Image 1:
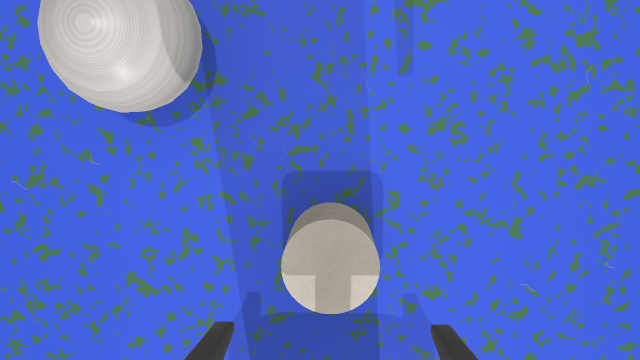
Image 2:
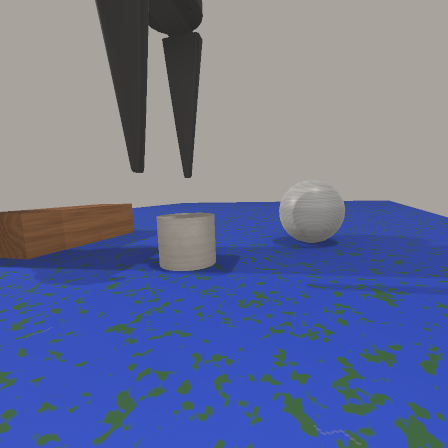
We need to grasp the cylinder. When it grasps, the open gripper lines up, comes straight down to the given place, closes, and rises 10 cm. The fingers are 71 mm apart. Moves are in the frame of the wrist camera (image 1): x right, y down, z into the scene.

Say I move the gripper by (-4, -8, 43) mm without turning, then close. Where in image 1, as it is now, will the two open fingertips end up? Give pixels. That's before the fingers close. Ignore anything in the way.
(244, 276) and (398, 278)

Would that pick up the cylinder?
Yes

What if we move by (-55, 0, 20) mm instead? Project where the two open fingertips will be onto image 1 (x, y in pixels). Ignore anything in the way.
(109, 309) and (282, 312)

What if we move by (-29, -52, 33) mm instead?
(183, 183) and (344, 184)

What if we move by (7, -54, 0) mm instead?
(254, 177) and (451, 178)
